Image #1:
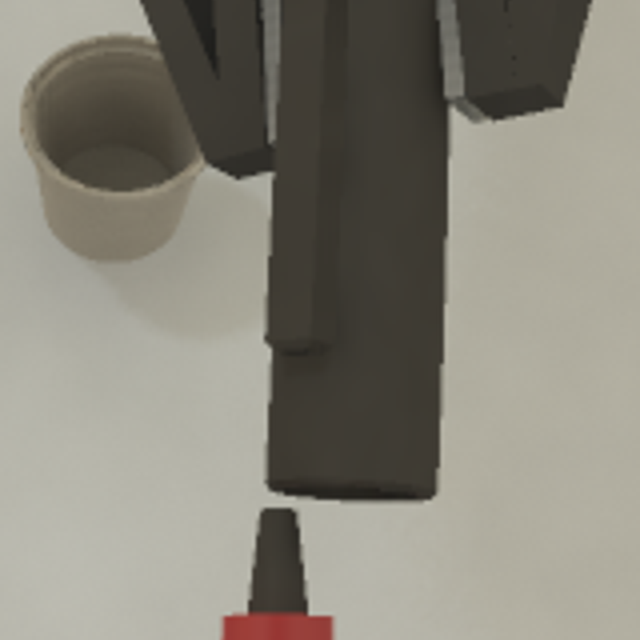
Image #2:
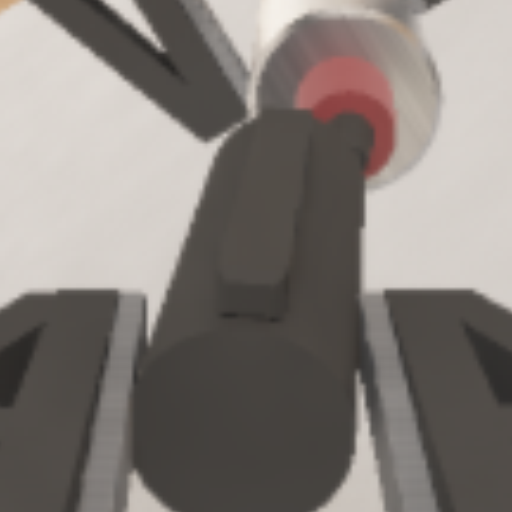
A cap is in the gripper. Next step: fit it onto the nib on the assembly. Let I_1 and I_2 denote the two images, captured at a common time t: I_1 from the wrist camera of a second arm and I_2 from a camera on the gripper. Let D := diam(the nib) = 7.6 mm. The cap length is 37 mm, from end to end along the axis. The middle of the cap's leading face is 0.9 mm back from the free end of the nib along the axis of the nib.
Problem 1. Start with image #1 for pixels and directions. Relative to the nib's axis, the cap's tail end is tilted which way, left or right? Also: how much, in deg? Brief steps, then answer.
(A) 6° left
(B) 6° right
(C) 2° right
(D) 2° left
Leading end at (351, 493)
30 mm back along its center line: (369, 37)
If it were straight, that would be at (348, 39)
The difference has a component of 20.3 px right
At about 15.6 px/mm, that's 20.3 / 15.6 = 1.3 mm
Its tail end leans asin(1.3 / 30) = 2° that way, so its leading end points left
=> C
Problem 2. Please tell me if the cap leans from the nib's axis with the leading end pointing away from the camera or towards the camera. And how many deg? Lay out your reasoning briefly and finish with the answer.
Leading end at (351, 493)
30 mm back along its center line: (369, 37)
If it were straight, that would be at (348, 39)
The difference has a component of 3.1 px towards the camera
At about 6.58 px/mm, that's 3.1 / 6.58 = 0.5 mm
Its tail end leans asin(0.5 / 30) = 1° that way, so its leading end points away from the camera
=> 1° away
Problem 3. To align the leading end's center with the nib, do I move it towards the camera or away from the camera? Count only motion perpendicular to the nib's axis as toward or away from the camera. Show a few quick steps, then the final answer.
Image #1: leading end at (351, 493), nib at (278, 510)
Image #2: leading end at (286, 185), nib at (351, 162)
Let g be the gap along the axis, d the offset away from image #1's camera, and s the offset to the right in image #1
s ≈ 4.4 mm
In image #1 it looks 1.0 mm out along the axis: 0.99 g - 0.1 d = 1.0
In image #2 it looks 1.1 mm out along the axis: 0.28 g + 0.88 d + 0.39 s = 1.1
Solving: g = 0.9 mm, d = -1.0 mm
=> away
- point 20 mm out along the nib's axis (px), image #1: (280, 199)
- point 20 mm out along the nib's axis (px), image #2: (361, 263)
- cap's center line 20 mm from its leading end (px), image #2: (266, 294)
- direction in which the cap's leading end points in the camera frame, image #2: [0.07, -0.16, 0.98]
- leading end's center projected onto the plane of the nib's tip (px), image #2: (287, 181)
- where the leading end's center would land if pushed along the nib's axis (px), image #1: (351, 509)
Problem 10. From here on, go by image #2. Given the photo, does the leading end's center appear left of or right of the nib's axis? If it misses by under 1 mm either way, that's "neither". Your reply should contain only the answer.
left
